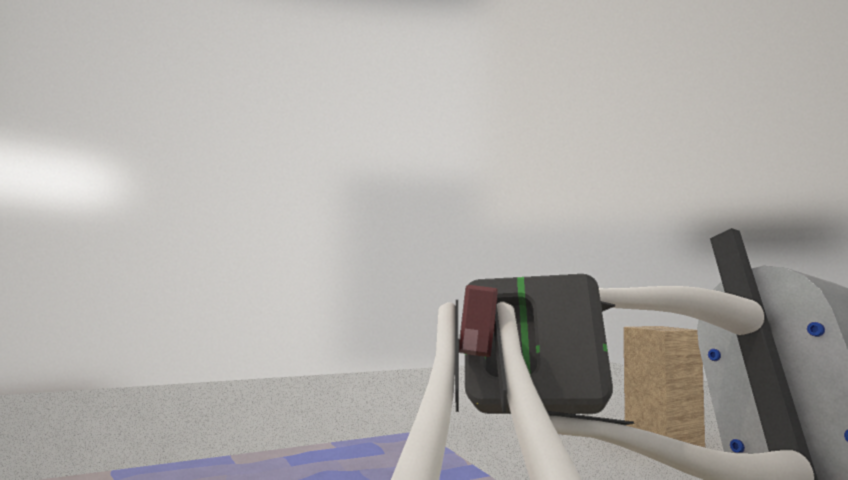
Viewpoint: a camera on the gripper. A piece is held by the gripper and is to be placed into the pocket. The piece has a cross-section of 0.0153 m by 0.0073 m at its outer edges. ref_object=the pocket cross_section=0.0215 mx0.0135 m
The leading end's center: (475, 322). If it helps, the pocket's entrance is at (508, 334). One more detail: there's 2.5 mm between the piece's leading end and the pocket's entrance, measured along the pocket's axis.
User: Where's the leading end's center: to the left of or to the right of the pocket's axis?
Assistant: Left
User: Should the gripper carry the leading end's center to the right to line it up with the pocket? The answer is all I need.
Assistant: Yes
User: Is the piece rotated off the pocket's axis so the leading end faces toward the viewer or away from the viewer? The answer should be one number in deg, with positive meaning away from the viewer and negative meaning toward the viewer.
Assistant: 19
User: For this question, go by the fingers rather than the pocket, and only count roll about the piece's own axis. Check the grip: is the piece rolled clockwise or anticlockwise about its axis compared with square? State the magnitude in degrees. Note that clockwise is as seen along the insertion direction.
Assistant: Clockwise, 7°
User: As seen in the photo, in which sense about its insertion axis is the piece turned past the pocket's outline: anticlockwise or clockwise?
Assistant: clockwise
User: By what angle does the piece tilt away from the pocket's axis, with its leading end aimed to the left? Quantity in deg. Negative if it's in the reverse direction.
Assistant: 4
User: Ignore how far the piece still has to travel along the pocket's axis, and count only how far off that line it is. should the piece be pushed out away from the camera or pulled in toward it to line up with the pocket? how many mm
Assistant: pulled in toward the camera, 4.9 mm
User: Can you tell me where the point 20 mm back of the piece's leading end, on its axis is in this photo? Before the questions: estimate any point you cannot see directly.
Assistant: (478, 320)
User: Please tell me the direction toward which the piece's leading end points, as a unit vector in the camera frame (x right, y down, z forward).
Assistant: [0.07, 0.19, 0.98]
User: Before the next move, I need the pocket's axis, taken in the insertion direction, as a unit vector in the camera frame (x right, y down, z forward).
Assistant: [0.22, 0.47, 0.86]
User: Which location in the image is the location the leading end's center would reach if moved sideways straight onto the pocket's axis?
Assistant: (507, 331)
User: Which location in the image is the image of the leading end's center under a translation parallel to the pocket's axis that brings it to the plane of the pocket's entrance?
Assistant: (476, 325)
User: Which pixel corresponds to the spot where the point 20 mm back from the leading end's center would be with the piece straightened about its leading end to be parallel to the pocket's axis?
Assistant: (463, 293)
